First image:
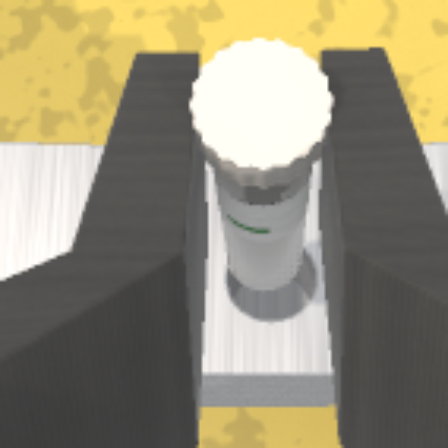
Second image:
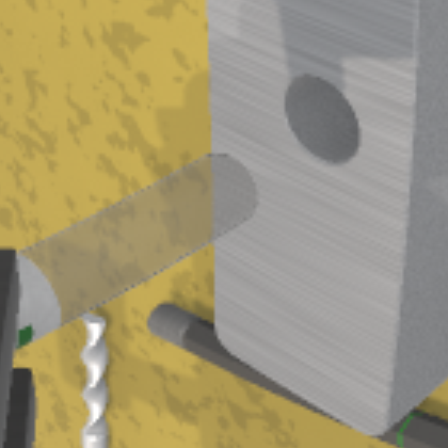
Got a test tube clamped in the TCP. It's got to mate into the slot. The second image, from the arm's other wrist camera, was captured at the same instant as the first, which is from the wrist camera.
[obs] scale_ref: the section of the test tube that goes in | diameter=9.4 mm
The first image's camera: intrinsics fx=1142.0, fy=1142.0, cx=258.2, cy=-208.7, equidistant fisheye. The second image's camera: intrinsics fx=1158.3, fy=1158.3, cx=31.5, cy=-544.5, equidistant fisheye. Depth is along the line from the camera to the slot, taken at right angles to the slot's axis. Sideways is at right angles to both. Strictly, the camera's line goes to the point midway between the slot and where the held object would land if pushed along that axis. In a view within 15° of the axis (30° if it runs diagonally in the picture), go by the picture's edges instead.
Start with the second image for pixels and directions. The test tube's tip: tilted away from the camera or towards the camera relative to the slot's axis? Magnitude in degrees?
0 deg
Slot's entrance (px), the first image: x=271, y=277
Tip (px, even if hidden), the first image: x=264, y=257
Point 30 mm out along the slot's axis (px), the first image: x=272, y=223
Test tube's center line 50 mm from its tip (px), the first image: x=261, y=129
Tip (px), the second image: x=231, y=184
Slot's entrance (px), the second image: x=319, y=120
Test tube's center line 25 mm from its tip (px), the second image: x=55, y=281
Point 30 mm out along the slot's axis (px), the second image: x=130, y=230
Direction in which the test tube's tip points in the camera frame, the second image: [0.81, -0.07, 0.58]
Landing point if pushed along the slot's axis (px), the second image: x=323, y=128
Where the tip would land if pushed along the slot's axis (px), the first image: x=264, y=282
